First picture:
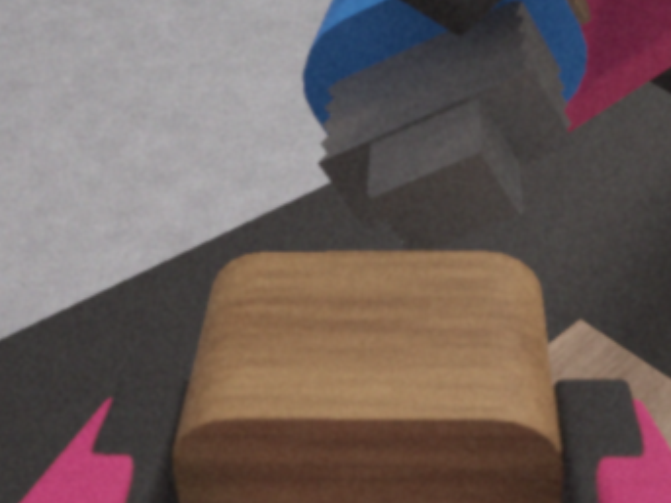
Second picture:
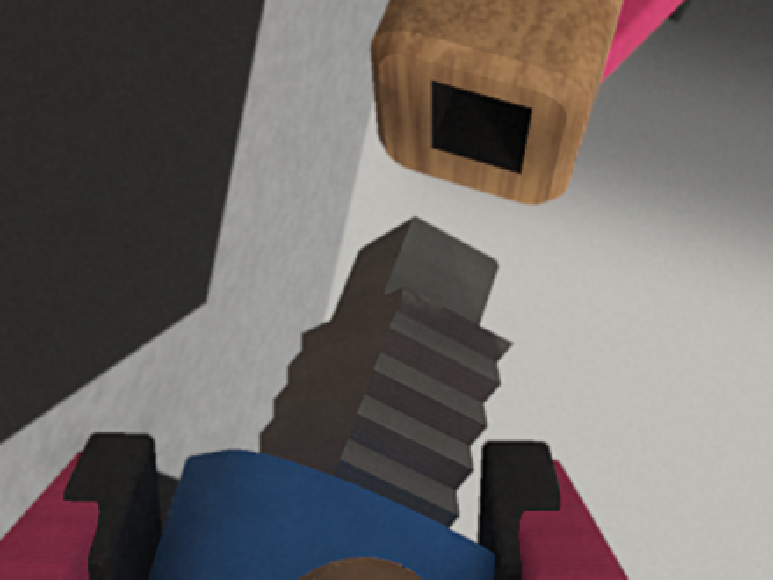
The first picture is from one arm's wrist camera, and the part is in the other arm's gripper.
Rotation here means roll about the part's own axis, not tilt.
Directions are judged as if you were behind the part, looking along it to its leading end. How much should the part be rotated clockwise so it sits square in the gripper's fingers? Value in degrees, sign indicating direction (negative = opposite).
-24.6
